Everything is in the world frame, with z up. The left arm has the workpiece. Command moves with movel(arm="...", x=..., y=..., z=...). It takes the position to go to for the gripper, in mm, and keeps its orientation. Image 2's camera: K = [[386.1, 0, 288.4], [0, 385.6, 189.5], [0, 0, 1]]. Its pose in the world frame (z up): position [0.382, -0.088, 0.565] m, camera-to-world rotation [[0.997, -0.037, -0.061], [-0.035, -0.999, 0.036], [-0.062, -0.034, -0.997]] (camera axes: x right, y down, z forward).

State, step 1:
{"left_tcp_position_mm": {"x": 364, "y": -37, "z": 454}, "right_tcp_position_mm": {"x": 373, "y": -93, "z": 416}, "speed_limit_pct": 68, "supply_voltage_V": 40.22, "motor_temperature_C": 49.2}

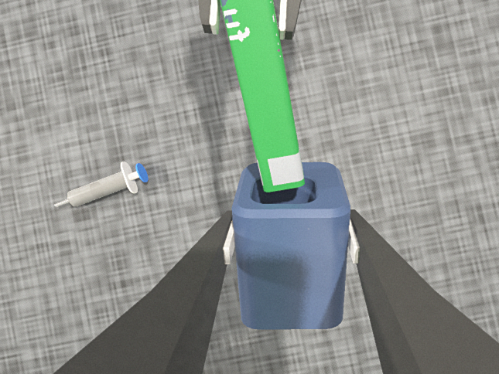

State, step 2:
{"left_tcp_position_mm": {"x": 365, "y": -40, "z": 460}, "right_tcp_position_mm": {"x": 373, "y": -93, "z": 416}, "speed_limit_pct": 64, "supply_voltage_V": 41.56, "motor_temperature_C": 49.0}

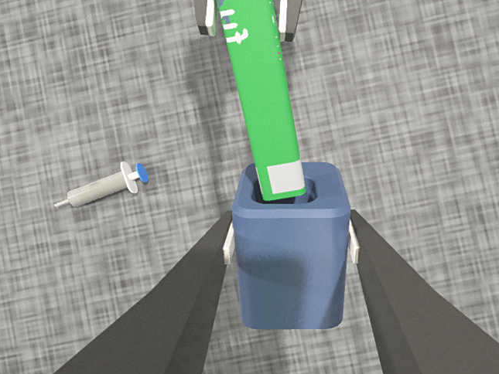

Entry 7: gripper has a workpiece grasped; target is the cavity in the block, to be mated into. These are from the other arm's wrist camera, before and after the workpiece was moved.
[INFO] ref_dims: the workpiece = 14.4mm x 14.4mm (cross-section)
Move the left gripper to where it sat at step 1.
movel(arm="left", x=364, y=-37, z=454)
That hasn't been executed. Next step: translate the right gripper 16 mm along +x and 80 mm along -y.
movel(arm="right", x=389, y=-173, z=416)
